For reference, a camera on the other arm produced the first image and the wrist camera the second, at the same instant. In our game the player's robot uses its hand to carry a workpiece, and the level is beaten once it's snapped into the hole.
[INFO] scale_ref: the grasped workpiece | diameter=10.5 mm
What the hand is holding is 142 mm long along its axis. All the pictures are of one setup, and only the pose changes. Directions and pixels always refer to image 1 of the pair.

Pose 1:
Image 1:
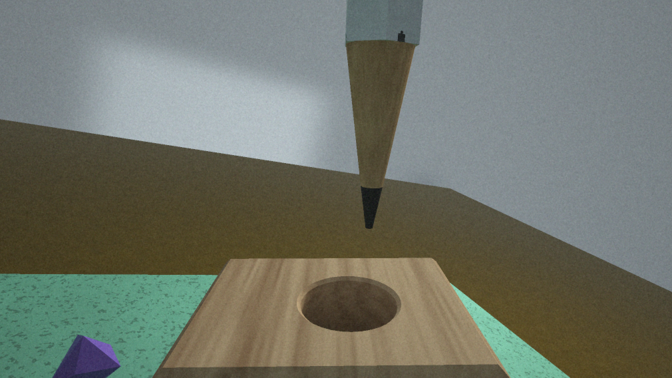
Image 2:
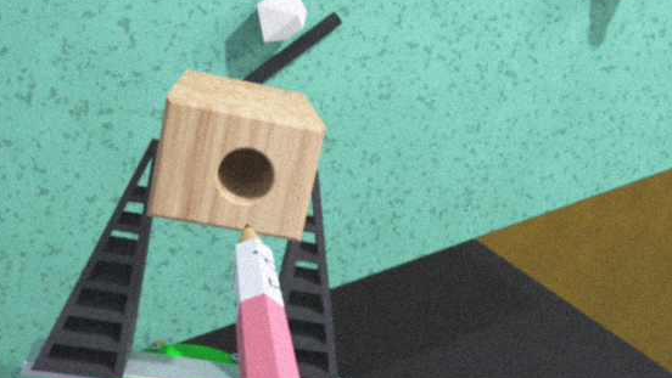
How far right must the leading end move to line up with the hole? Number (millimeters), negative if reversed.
-3.1
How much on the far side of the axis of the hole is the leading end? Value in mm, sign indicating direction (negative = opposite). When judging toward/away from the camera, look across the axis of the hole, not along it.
-9.9
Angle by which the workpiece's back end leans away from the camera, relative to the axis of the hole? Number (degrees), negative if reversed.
0.4
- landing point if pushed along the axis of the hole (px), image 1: (366, 333)
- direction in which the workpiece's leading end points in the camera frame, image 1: [-0.04, 0.97, 0.23]

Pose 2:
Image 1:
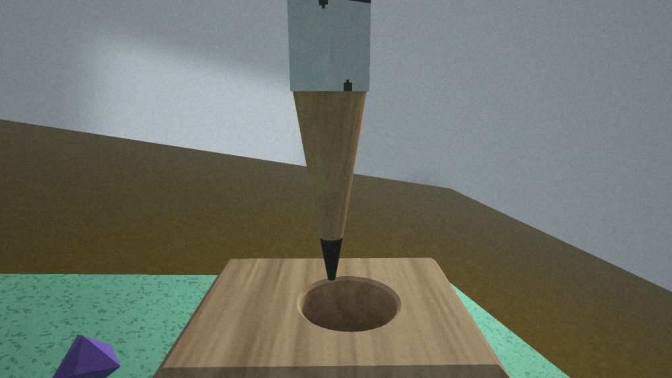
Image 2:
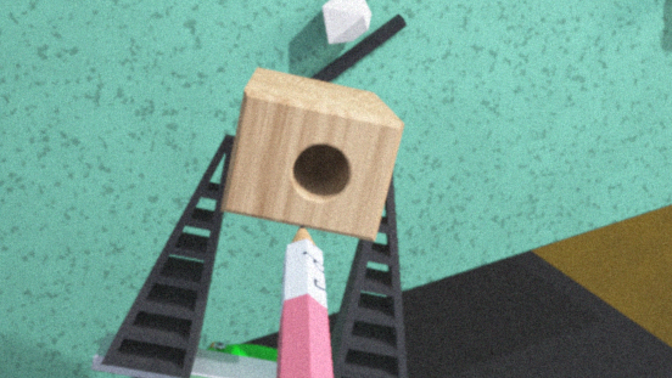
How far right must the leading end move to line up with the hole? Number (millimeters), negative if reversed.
2.7
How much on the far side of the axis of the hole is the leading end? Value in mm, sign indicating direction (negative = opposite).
-14.5
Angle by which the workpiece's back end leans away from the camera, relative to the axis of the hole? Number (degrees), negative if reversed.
-0.8
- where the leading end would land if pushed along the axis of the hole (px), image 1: (331, 352)
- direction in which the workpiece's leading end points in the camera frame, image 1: [0.00, 0.97, 0.24]

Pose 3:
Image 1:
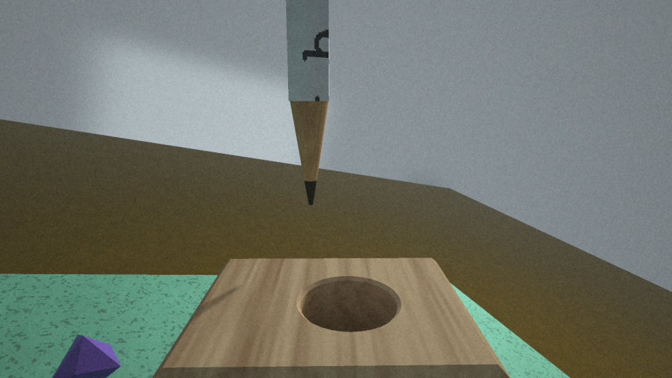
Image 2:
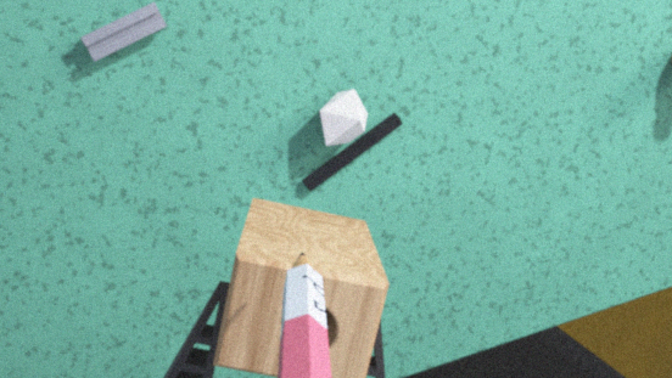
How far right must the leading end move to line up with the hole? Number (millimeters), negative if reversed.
8.0
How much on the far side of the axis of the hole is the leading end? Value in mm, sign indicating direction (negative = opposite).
27.8
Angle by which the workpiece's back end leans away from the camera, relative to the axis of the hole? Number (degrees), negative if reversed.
0.0
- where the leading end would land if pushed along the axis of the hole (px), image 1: (311, 243)
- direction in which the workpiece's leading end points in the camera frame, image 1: [0.00, 0.97, 0.23]

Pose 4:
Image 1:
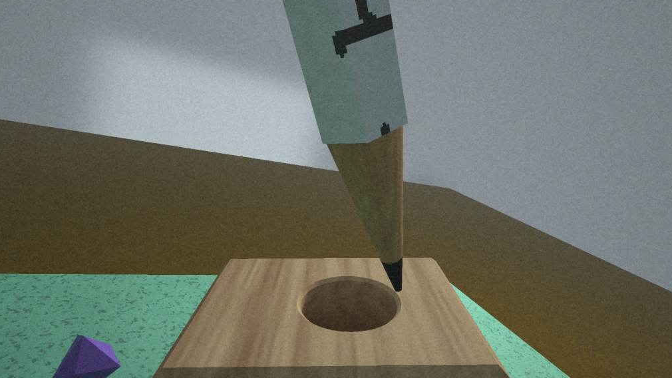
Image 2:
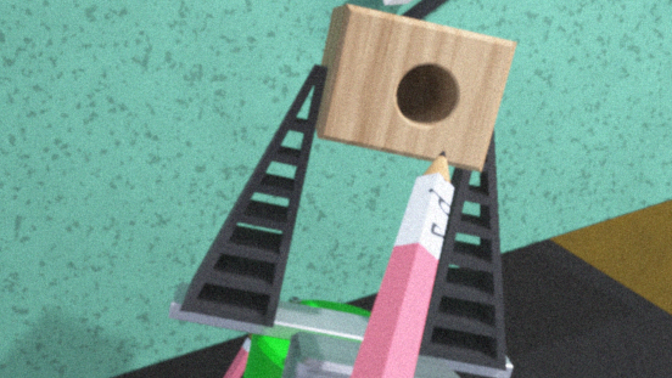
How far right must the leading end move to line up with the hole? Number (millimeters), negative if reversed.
-7.9
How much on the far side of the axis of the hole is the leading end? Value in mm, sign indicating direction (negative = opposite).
-12.8
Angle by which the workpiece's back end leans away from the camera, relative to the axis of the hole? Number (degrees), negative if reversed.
-17.0
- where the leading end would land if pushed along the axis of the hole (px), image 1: (395, 348)
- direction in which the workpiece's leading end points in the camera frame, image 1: [0.23, 0.85, 0.47]
